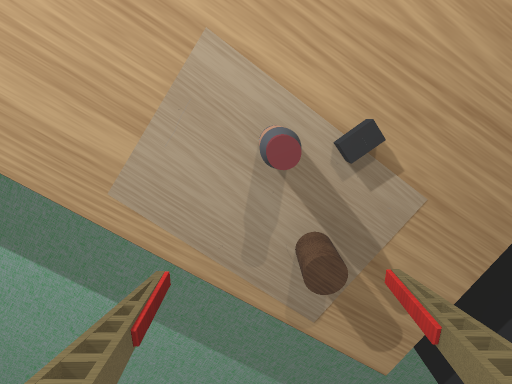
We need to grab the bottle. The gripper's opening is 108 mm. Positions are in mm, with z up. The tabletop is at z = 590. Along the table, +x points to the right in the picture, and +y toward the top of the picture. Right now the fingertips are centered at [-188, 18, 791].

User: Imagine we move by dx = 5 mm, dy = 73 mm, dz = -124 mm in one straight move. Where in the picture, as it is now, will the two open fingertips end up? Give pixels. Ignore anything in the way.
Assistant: [212, 123] and [336, 121]

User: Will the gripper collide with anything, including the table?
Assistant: No.
